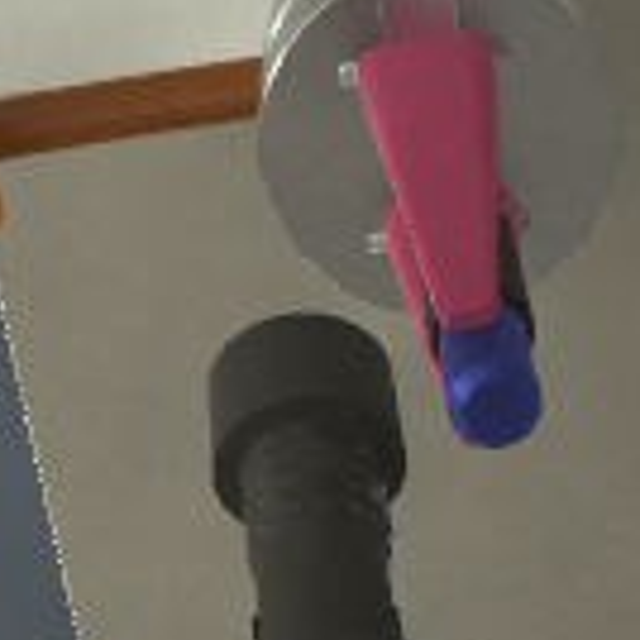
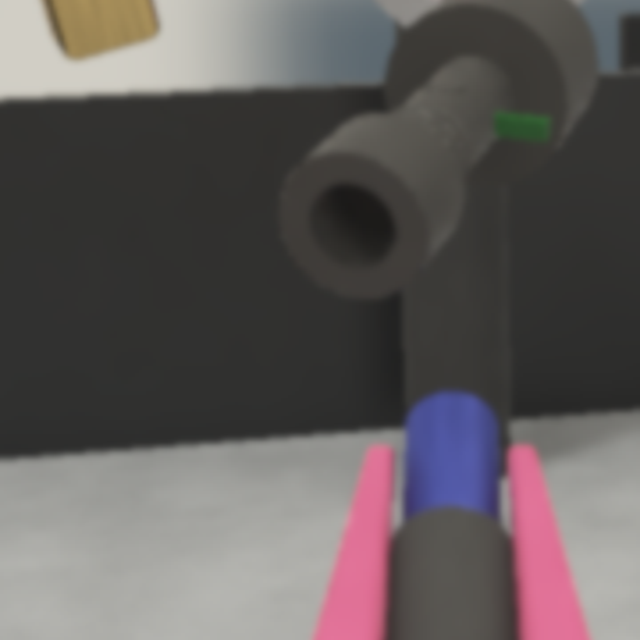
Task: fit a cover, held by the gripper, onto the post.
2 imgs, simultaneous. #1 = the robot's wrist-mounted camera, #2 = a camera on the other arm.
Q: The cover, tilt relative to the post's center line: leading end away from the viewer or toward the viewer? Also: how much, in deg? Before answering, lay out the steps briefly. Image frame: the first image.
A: Leading end at (300,384)
30 mm back along its center line: (319,557)
If it were straight, that would be at (295,490)
The difference has a component of 75.3 px away from the viewer
At about 8.16 px/mm, that's 75.3 / 8.16 = 9.2 mm
Its rear end leans asin(9.2 / 30) = 18° that way, so its leading end points toward the viewer
Answer: 18° toward
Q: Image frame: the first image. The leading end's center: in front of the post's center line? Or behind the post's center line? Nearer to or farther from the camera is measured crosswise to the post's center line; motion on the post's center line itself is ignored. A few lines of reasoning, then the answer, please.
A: The first image: leading end at (300,384), post at (496,411)
The second image: leading end at (352,226), post at (451,423)
Let g be the gap along the axis, d the offset away from the first image's camera, and s the offset to the right in the first image
s ≈ -24.5 mm
In the first image it looks -7.7 mm out along the axis: 0.4 g + 0.91 d + 0.11 s = -7.7
In the second image it looks 27.2 mm out along the axis: 0.56 g + 0.08 d - 0.83 s = 27.2
Solving: g = 13.9 mm, d = -11.6 mm
Answer: in front
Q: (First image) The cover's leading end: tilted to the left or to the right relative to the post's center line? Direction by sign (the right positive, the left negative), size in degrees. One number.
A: -3
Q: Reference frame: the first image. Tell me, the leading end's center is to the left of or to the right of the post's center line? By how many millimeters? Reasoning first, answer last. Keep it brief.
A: Leading end at (300,384), post at (496,411)
Gap along the axis ≈ 14.0 mm
Pushed straight on, it lands at (302,342)
Its miss has a component of 187.7 px to the left
Scale that way ≈ 7.67 px/mm
Offset = 187.7 / 7.67 = 24.5 mm
Answer: 24.5 mm left
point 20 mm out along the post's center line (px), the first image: (508,476)
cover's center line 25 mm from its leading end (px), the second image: (412,163)
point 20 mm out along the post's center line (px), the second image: (451,347)
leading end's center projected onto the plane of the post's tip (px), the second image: (345,273)
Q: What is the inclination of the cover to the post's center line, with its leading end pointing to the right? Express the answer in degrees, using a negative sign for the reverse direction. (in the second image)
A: -18
